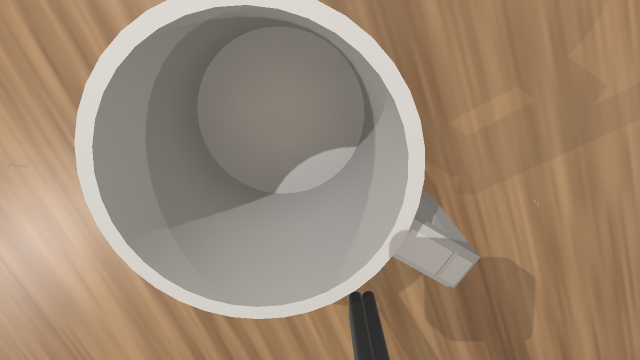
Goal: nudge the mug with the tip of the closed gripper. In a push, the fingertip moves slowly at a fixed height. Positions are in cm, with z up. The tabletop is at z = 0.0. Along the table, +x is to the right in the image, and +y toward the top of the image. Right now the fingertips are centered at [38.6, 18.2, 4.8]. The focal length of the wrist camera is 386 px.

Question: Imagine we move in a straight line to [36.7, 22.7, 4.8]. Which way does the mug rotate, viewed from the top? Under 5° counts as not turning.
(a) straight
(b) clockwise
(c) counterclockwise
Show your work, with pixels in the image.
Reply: The push goes from [361, 304] to [302, 175].
In the image, it goes mostly up.
The center of mass is at [290, 141]. Projected to the push's height, it's at [287, 152].
The push's line passes through the center of mass.
Pushing up, through the center of mass, slides it with almost no turn.
Answer: a

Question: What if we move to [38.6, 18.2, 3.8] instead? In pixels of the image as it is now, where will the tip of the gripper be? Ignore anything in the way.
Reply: [357, 287]

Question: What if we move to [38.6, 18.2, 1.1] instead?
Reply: [351, 249]

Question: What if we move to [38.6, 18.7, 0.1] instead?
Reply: [349, 229]

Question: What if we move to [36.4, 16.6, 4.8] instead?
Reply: [296, 345]

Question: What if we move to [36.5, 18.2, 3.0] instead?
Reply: [300, 275]

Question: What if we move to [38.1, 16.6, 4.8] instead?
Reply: [344, 342]
